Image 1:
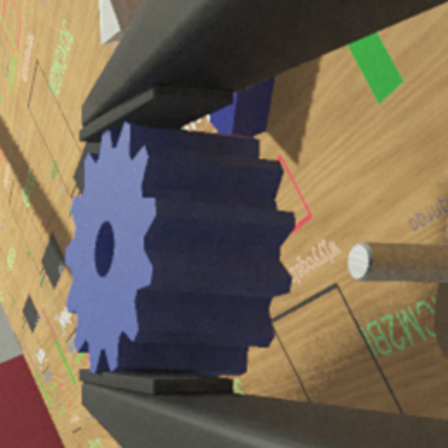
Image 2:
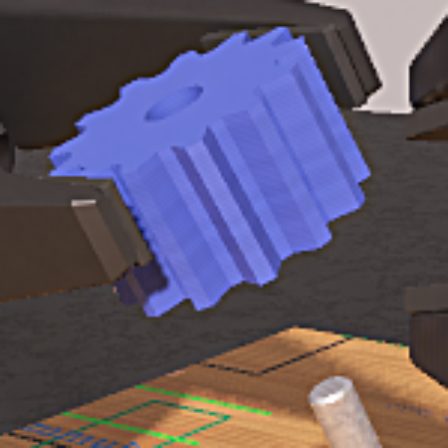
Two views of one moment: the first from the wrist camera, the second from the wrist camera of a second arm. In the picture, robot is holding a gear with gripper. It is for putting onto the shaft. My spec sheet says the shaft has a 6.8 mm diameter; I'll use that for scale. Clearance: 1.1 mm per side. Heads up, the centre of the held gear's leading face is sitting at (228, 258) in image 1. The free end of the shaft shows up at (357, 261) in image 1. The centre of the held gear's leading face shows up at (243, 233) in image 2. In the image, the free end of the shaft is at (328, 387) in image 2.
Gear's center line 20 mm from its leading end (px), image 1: (112, 249)
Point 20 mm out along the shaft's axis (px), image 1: (251, 259)
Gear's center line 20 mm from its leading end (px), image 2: (178, 111)
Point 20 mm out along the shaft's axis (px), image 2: (273, 271)
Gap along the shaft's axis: 26 mm
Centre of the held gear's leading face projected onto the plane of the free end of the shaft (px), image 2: (315, 384)
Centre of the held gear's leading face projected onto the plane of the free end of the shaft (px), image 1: (369, 261)
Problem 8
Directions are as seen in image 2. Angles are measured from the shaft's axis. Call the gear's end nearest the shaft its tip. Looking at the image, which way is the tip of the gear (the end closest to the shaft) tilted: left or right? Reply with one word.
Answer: right
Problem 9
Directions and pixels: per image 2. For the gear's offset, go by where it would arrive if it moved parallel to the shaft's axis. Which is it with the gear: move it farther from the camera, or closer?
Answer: Move it closer to the camera, 3 mm.
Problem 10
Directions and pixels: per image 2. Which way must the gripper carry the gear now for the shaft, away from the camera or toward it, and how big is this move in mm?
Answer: Toward the camera, 3 mm.
